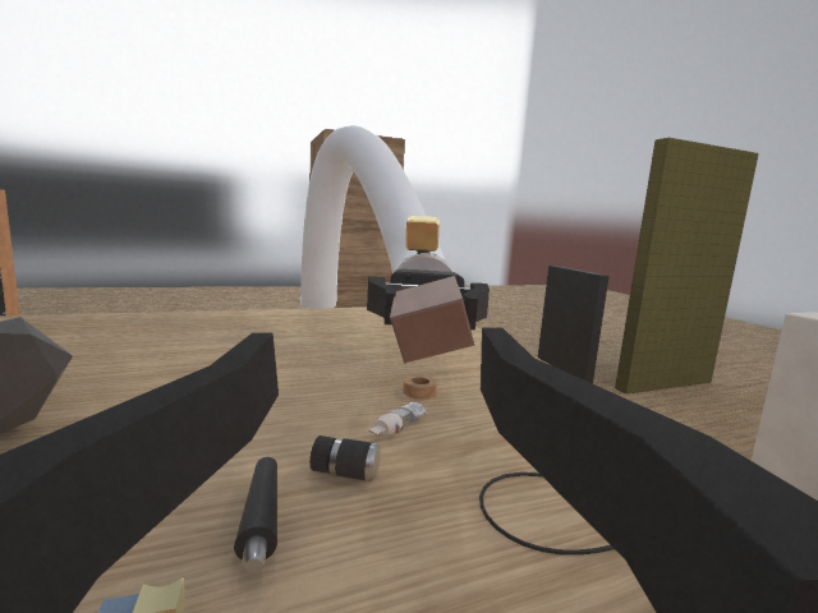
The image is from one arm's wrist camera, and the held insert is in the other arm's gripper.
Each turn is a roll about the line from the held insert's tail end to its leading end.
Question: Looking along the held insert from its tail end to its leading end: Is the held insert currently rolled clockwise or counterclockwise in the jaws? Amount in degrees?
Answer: 19 deg clockwise
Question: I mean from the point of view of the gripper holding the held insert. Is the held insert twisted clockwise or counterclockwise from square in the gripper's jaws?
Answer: Clockwise
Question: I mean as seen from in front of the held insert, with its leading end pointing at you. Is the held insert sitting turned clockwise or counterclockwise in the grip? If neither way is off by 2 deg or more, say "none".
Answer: Counterclockwise
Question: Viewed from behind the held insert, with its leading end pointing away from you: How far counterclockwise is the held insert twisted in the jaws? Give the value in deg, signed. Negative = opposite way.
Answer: -19
